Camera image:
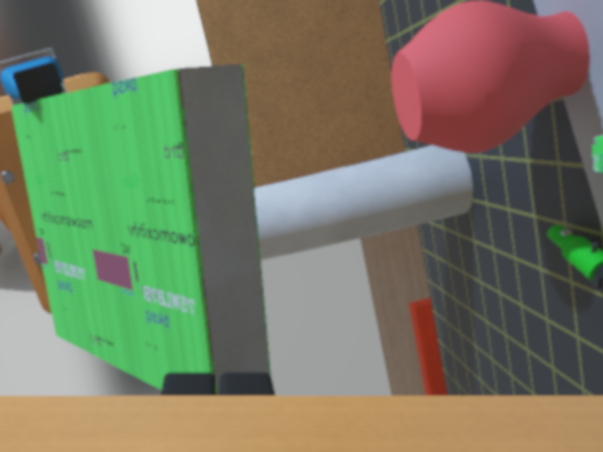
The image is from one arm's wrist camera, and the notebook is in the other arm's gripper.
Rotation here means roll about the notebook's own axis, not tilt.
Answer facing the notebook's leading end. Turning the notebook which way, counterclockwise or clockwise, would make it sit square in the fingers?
counterclockwise
